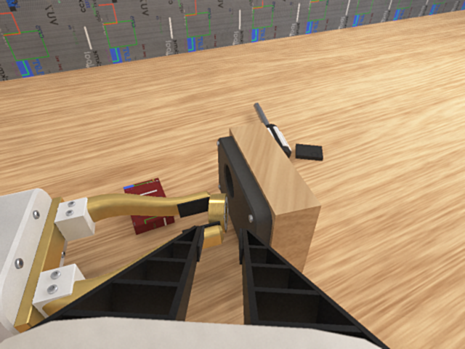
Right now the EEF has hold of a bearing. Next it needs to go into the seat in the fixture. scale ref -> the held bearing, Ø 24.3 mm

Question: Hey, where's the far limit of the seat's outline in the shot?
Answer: (225, 183)
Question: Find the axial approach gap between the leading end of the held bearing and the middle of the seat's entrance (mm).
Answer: 10.6 mm
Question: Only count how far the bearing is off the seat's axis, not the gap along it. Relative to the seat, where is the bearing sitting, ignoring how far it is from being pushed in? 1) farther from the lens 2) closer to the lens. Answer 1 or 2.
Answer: 2
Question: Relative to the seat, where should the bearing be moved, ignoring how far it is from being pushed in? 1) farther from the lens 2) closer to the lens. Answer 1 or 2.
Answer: 1
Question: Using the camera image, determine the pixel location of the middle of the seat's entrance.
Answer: (228, 181)
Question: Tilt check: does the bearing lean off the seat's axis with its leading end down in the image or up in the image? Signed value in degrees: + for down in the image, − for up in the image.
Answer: +12
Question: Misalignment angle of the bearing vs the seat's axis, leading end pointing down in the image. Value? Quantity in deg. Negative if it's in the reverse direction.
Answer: +12
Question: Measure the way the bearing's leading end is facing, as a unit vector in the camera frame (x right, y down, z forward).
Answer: [1.00, 0.00, -0.09]
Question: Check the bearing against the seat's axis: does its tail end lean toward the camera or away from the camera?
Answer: away
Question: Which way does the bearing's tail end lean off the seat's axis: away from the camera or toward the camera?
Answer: away
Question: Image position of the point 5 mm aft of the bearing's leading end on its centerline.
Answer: (218, 213)
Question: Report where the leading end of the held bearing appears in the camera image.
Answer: (226, 213)
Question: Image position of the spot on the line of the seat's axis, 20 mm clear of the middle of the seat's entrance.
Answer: (201, 186)
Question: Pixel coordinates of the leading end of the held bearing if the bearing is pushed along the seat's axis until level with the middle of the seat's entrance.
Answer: (242, 209)
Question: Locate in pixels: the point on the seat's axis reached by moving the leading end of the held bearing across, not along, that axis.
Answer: (214, 184)
